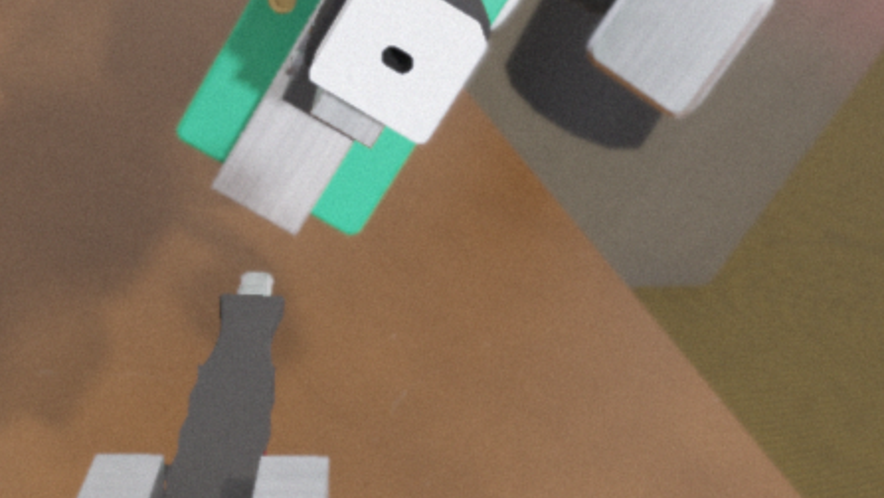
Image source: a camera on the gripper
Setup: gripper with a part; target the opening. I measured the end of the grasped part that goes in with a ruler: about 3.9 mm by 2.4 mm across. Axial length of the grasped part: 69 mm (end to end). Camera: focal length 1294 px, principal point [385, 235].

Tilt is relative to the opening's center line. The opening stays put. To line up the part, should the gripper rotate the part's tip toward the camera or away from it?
Rotate the tip 5° toward the camera.
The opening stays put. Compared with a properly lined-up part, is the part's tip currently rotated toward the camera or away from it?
The tip is rotated 5° away from the camera.
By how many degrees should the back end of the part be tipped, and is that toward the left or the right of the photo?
2°, toward the left.
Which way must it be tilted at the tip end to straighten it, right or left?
right
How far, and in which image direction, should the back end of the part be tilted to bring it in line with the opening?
2° to the left
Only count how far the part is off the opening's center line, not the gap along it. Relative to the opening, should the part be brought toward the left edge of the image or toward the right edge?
It should be brought toward the right edge.
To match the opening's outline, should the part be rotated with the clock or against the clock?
with
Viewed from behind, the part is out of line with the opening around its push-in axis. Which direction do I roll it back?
Clockwise
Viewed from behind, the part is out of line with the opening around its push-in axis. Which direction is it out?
Counterclockwise
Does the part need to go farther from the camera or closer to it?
Closer to the camera, by 28.4 mm.
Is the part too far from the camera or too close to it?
Too far from the camera, by 28.4 mm.
